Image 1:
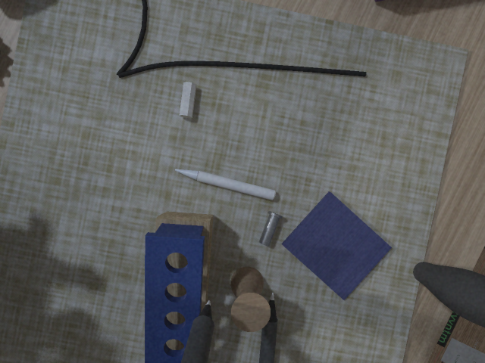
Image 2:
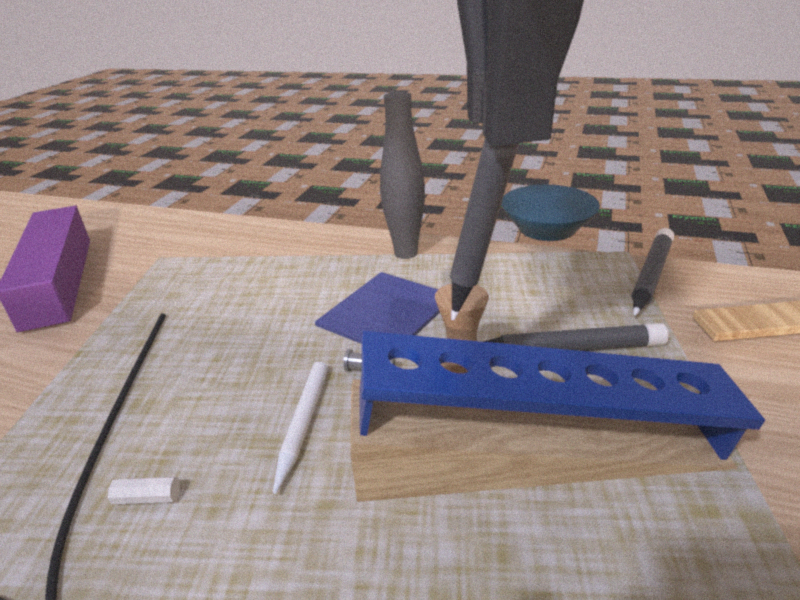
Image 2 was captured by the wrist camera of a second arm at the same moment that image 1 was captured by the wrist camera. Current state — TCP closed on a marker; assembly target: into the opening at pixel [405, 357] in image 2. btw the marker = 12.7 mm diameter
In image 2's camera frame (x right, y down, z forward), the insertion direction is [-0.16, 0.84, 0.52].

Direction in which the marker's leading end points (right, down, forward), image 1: [0.05, -0.22, 0.97]
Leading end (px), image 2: (452, 319)
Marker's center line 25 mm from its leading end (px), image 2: (465, 273)
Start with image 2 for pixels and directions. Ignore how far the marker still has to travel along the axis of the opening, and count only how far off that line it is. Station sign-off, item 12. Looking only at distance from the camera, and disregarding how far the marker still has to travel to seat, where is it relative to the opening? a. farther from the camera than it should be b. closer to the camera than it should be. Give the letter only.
a
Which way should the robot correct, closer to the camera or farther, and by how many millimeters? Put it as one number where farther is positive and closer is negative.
-27.8 mm
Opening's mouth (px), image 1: (176, 263)
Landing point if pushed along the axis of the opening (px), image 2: (450, 330)
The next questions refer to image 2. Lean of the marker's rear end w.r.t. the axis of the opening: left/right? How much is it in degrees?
Right, 1°
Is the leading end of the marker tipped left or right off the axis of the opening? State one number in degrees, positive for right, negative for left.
-1
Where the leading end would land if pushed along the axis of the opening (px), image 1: (210, 295)
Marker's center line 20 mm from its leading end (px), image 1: (204, 322)
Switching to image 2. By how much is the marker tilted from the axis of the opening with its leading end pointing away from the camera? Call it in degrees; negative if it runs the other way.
3
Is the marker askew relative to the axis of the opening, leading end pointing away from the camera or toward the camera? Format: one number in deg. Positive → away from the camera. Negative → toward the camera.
3
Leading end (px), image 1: (209, 301)
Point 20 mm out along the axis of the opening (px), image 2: (413, 318)
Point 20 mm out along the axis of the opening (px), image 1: (169, 279)
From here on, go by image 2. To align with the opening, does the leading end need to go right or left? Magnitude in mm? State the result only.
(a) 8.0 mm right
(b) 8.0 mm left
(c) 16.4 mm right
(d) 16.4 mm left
d
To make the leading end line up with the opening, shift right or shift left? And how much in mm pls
Left, 16.4 mm
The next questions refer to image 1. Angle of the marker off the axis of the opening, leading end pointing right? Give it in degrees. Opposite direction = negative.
3
